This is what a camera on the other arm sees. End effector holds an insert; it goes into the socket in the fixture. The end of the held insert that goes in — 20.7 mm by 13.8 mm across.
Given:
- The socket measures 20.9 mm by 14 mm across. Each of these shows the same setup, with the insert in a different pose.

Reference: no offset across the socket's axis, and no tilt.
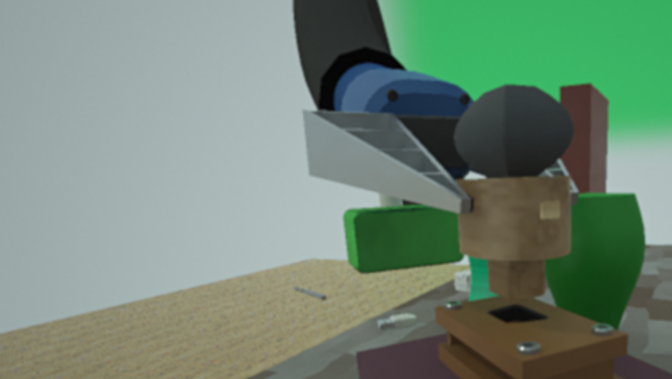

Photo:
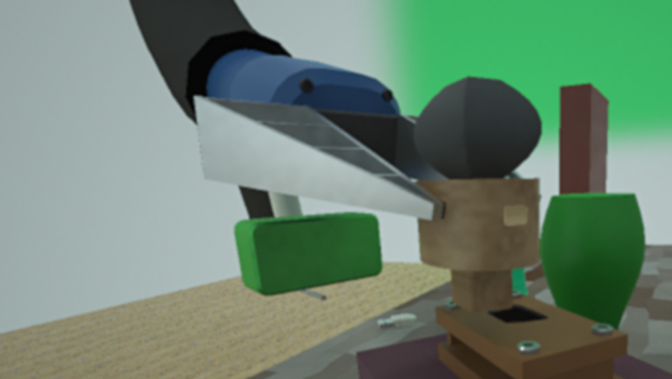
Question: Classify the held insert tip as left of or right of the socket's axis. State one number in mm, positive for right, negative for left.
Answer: -12.0
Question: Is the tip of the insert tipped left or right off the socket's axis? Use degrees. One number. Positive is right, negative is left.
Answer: -1
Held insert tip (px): [480, 304]
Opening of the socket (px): [515, 314]
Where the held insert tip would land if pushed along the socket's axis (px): [481, 327]

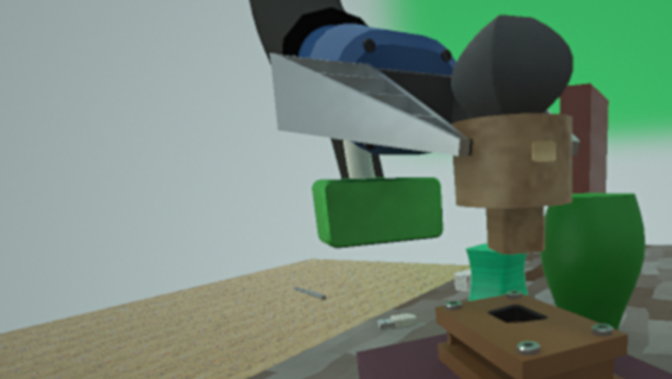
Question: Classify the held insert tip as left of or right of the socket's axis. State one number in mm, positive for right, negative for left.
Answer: +0.1
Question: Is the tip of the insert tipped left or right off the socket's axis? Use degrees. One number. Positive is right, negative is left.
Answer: 0
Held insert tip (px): [513, 249]
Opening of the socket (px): [515, 314]
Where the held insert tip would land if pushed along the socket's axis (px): [515, 319]

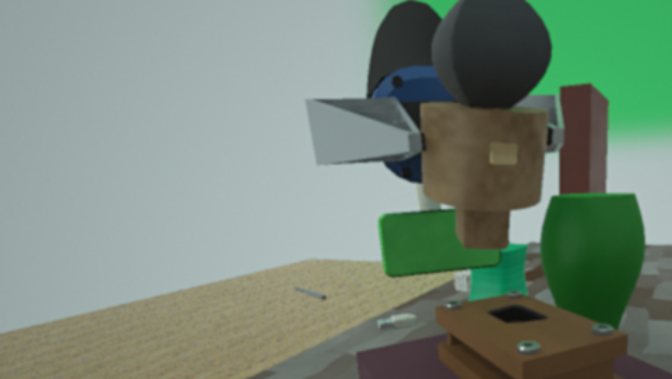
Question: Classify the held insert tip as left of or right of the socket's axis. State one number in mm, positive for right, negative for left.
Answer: -11.0
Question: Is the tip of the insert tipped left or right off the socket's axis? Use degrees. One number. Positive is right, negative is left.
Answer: -5
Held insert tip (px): [480, 240]
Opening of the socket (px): [515, 314]
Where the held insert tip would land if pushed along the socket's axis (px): [484, 324]

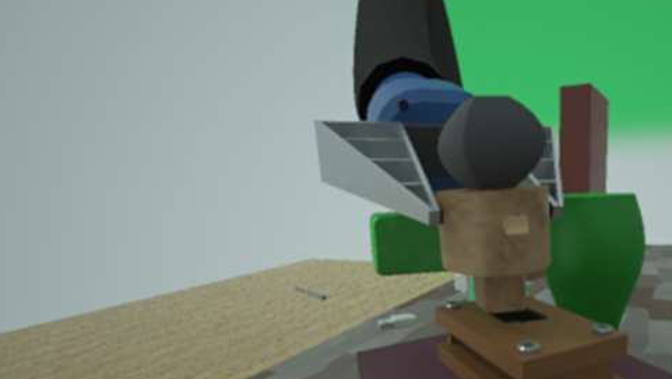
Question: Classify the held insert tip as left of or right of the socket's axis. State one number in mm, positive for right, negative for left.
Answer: -5.8
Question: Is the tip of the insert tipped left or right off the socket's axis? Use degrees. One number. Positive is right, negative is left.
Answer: +2
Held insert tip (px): [498, 304]
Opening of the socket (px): [515, 314]
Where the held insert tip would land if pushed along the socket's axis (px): [499, 317]

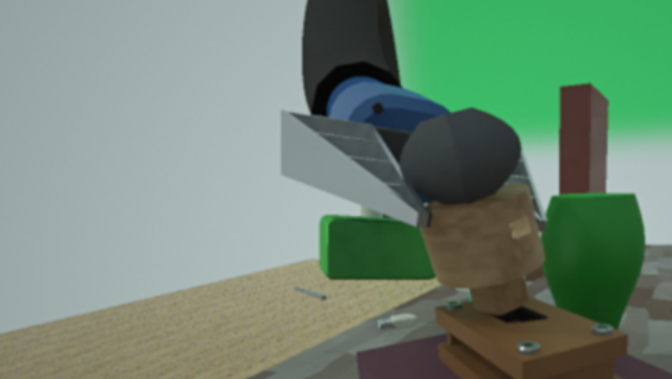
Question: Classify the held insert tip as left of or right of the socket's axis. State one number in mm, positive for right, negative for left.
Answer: -5.4
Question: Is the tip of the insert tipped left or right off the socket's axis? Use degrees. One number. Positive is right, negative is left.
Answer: +13
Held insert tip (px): [500, 304]
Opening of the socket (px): [515, 314]
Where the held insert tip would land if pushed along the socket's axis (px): [500, 312]
